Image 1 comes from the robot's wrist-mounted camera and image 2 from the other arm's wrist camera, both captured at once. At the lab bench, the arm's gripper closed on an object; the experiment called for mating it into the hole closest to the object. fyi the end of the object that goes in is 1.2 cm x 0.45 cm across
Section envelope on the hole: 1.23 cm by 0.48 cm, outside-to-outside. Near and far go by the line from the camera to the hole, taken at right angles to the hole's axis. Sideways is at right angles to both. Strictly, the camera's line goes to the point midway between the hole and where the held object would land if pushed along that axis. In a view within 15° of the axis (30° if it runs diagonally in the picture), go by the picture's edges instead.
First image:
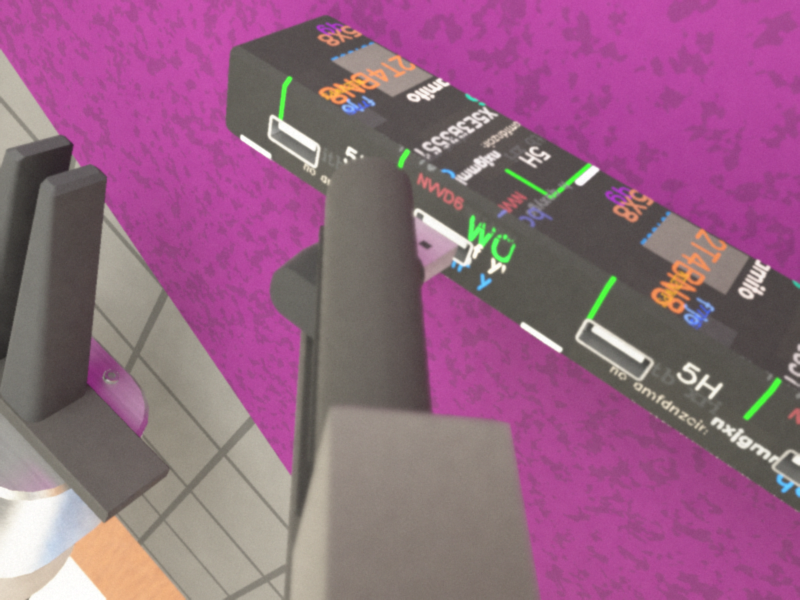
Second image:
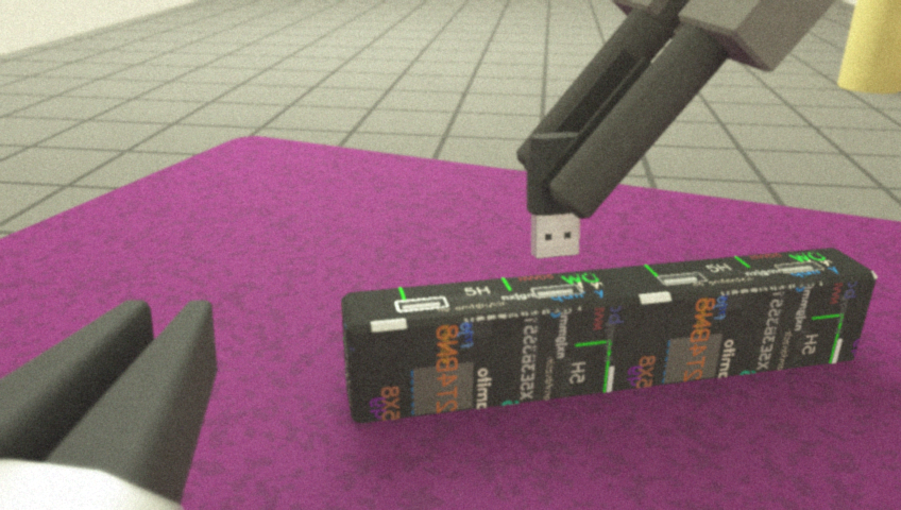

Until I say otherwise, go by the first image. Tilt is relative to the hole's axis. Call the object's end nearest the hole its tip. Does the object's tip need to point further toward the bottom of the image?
No
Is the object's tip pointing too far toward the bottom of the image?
Yes
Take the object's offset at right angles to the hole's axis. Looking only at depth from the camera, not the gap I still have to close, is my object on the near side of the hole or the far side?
It's on the near side.
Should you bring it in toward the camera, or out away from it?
Out away from it
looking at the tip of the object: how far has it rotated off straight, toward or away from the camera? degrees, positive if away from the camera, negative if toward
+7°
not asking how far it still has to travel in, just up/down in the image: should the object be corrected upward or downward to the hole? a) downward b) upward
a
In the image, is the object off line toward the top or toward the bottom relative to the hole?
Toward the top
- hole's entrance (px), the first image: [440, 237]
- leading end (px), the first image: [426, 236]
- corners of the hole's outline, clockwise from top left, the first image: [417, 210], [471, 245], [464, 264], [411, 229]
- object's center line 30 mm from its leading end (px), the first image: [313, 302]
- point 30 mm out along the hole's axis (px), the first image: [335, 318]
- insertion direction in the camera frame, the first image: [0.58, -0.48, 0.66]
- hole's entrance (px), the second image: [556, 291]
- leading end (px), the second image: [555, 254]
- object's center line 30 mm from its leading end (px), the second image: [556, 142]
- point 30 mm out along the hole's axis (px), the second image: [564, 184]
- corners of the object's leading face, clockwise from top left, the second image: [530, 254], [573, 250], [579, 254], [536, 258]
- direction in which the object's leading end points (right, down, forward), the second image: [0.03, 0.95, 0.30]
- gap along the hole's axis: 8 mm
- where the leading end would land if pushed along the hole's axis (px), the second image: [553, 281]
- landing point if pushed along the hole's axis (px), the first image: [452, 217]
